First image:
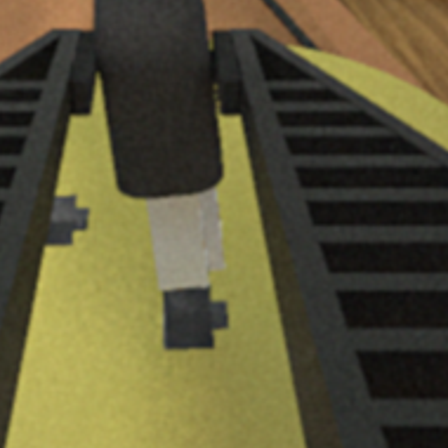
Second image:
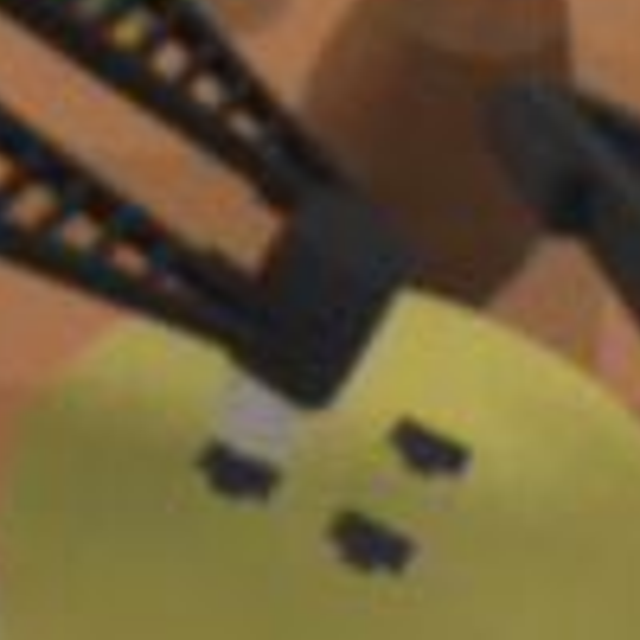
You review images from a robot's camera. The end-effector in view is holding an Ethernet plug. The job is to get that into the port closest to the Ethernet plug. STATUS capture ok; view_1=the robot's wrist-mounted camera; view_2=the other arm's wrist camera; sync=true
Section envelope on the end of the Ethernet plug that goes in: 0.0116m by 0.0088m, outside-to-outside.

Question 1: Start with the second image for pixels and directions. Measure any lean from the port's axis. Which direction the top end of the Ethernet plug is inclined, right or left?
It is inclined to the right.
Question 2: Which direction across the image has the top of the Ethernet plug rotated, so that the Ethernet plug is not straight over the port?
Right
